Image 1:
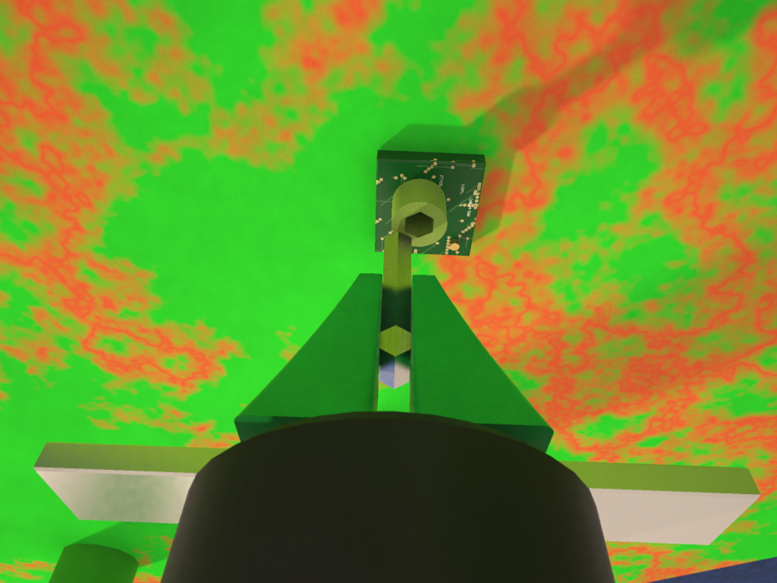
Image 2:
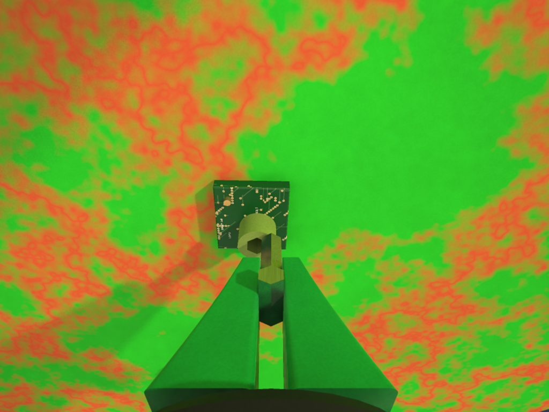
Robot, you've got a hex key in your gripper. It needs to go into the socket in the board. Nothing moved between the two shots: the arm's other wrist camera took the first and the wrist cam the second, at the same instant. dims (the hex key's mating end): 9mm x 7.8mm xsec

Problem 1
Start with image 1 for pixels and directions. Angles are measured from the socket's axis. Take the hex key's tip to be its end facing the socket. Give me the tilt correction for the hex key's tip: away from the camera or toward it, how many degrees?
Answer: Away from the camera, 9°

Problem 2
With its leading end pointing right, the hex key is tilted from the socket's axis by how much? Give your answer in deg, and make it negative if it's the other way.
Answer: 0

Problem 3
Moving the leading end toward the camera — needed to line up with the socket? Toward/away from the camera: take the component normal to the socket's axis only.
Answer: Yes

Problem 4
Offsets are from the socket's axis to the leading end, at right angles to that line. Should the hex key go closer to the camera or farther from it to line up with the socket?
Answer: Closer
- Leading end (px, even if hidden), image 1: (397, 240)
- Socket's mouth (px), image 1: (419, 225)
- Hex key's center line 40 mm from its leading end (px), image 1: (394, 359)
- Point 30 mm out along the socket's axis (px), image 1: (420, 297)
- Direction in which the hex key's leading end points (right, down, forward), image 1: [0.03, -0.80, 0.60]
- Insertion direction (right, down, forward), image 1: [0.04, -0.69, 0.72]
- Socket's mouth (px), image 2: (256, 246)
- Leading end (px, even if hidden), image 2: (271, 241)
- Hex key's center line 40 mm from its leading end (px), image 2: (271, 312)
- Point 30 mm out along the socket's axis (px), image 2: (254, 304)
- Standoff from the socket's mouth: 2 mm
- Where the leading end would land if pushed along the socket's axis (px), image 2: (271, 238)
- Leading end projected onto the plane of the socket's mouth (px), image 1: (398, 236)
